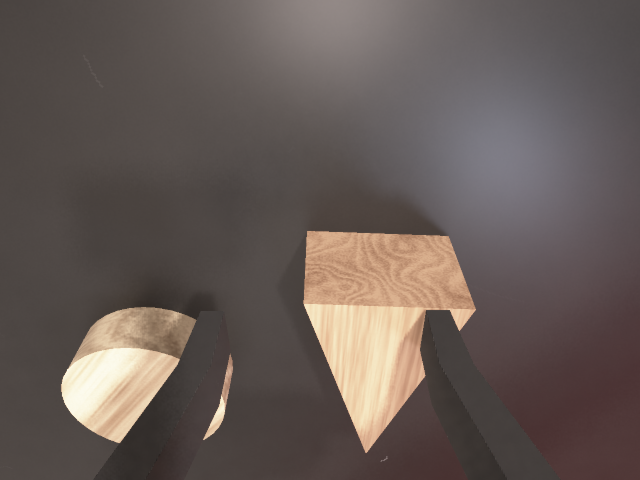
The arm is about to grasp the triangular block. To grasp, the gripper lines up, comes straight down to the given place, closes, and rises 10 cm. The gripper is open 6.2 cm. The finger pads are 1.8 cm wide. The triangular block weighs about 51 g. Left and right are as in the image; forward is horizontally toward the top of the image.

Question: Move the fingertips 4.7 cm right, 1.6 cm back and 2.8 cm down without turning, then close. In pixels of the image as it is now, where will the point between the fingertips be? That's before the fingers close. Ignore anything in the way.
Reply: (448, 308)

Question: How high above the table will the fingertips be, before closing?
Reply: 1.3 cm

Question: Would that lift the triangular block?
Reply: No

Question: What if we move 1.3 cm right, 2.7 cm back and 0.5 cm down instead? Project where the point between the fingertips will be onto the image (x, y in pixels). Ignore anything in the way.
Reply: (360, 373)

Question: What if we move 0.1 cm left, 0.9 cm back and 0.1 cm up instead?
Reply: (322, 352)

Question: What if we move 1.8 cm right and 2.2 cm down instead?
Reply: (374, 287)

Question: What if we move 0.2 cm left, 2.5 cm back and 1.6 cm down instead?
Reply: (319, 346)
